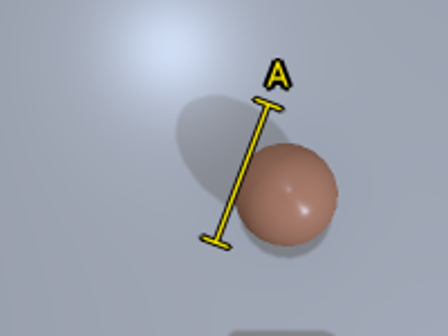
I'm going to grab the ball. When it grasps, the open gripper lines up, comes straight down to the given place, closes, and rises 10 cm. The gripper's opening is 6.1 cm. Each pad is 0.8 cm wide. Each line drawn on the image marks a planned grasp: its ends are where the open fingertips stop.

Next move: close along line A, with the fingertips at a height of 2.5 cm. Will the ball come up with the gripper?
No.
